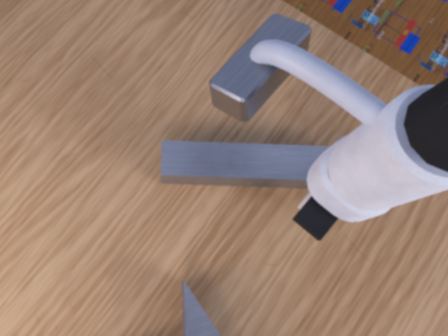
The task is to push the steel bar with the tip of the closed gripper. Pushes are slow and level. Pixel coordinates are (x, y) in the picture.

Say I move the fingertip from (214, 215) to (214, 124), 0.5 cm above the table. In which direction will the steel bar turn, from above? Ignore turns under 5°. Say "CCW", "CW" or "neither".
CW

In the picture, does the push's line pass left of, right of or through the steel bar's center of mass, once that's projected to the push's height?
Left of it
